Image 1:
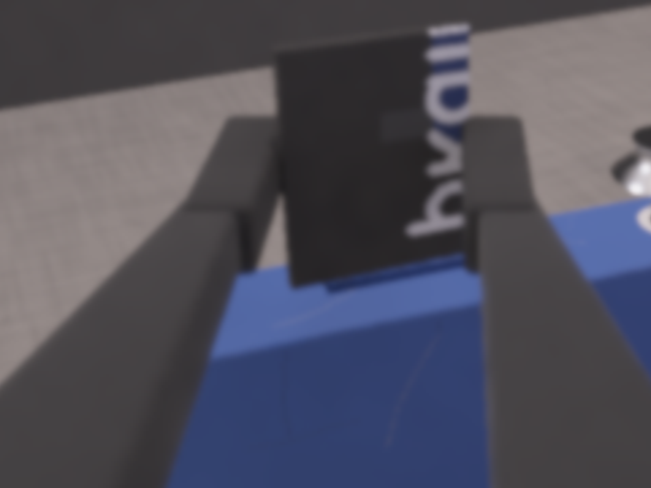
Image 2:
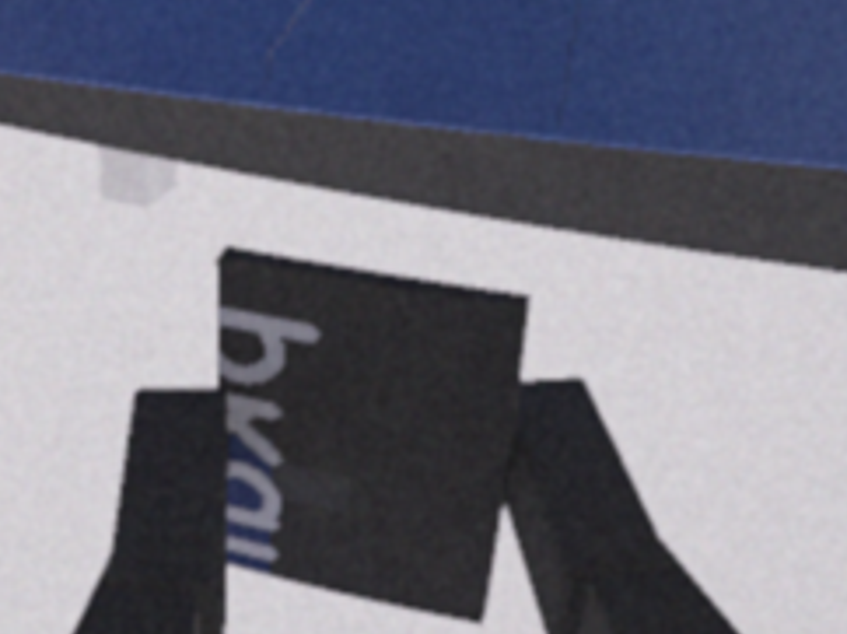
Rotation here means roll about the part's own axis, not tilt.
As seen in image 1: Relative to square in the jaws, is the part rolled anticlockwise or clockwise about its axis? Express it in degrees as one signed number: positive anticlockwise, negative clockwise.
22.3
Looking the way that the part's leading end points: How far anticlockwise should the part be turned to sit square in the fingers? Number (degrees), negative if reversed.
-22.3
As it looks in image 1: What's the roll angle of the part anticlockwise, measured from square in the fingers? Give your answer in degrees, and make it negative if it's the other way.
22.3
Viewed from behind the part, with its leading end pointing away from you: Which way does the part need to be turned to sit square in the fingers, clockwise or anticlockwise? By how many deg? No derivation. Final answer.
22.3 deg clockwise
